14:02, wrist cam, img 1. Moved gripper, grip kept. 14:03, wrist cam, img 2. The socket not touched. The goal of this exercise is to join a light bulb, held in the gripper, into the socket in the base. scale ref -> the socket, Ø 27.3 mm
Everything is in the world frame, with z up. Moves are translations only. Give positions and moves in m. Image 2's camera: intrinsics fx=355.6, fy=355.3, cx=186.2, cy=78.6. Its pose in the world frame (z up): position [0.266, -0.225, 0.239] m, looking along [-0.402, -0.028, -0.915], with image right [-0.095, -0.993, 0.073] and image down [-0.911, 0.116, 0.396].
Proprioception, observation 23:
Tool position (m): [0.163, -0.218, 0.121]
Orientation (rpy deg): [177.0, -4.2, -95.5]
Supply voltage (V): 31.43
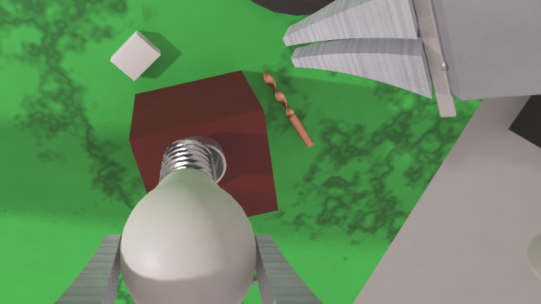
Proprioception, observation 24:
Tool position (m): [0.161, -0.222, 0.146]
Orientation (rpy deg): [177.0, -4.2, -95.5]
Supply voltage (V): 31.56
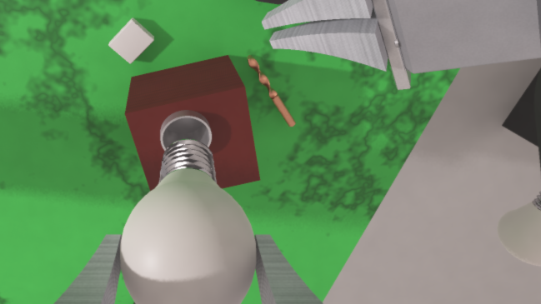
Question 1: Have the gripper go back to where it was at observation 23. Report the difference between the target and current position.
[0.002, 0.004, -0.025]
